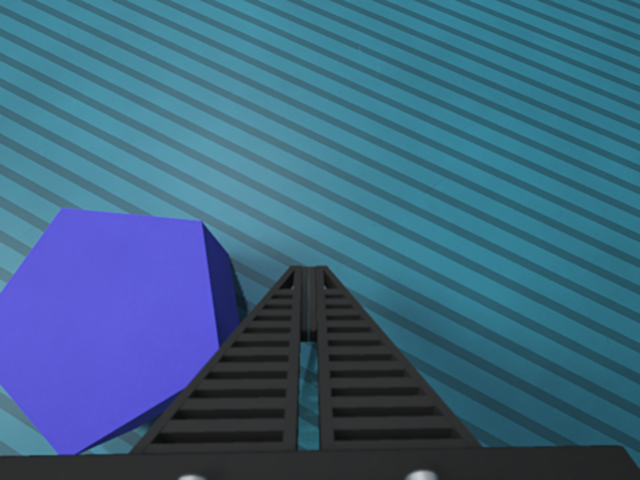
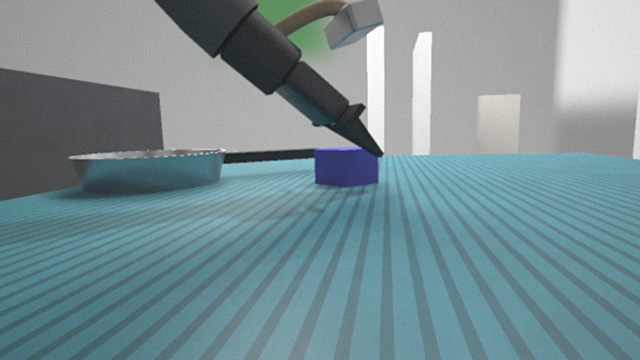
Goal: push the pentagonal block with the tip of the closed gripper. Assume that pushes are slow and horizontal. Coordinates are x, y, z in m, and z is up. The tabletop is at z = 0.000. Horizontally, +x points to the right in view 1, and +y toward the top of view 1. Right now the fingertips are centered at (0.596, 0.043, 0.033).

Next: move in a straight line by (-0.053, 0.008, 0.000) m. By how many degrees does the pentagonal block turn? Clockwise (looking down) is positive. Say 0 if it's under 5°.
-22
